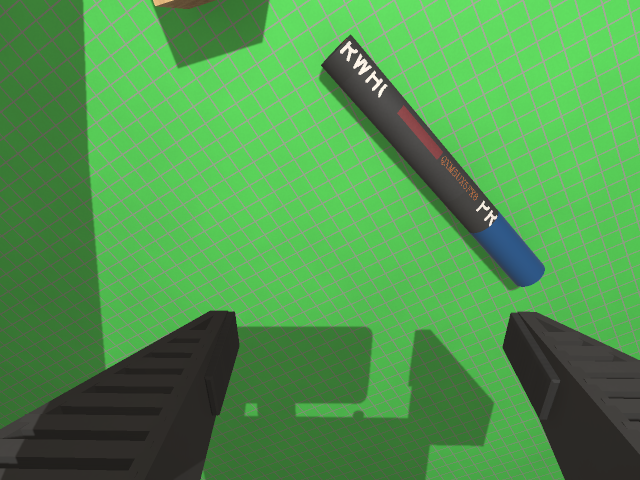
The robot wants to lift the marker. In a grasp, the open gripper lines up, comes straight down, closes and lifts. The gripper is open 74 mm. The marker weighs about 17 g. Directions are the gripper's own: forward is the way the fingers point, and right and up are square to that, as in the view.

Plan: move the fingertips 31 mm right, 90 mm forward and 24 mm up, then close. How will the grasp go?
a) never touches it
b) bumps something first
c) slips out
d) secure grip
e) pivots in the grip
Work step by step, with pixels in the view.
Open fingertips: [342, 152] and [512, 151]
Their height above the table: 5 mm
Way in: clear.
The fingers overlap it by 11 mm from their tips.
Width at the pads: 31 mm
Once gripped, the pads press on it head-on.
Weight: about 17 g
Center of mass: [443, 175], 14 mm horizontally from the middle of where it's gripped
The pads can hold that.
Answer: d

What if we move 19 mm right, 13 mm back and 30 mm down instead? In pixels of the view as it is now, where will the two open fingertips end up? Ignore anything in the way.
[304, 440] and [570, 444]

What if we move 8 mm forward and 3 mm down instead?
[244, 319] and [494, 320]

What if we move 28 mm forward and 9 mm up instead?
[251, 250] and [479, 250]

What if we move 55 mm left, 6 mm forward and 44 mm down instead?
[96, 417] and [310, 420]

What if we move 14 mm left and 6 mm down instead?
[192, 345] and [451, 346]

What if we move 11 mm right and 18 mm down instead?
[280, 375] and [532, 377]
